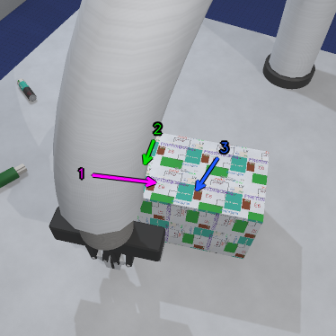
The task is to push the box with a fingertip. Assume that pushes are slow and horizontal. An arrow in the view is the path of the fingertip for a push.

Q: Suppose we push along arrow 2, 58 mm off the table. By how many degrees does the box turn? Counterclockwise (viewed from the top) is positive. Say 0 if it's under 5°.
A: 14

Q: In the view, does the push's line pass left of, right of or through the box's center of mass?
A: Left of it

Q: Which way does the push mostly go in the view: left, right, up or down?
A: down

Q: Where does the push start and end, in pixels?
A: From (153, 141) to (145, 163)
